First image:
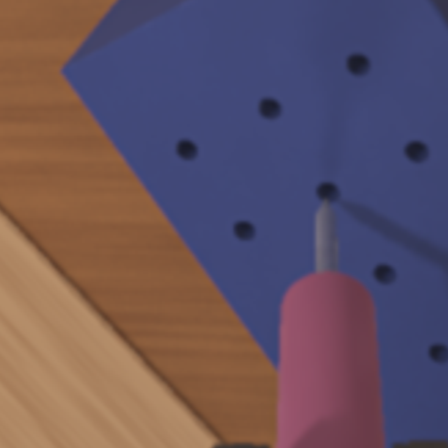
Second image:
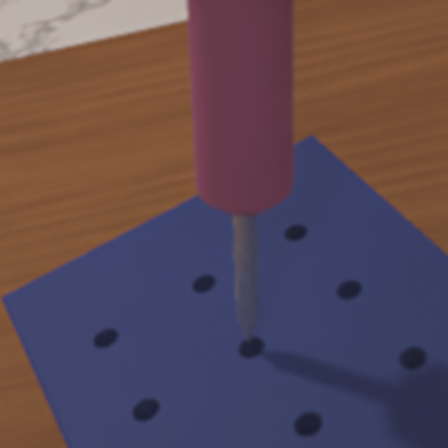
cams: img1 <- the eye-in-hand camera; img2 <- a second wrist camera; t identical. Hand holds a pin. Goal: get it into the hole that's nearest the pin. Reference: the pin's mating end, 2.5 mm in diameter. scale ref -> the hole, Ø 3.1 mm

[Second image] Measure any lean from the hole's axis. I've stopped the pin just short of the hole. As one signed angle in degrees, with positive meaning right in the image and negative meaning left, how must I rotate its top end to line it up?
-12°
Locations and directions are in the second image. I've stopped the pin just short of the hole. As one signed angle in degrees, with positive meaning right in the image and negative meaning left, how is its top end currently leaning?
12°
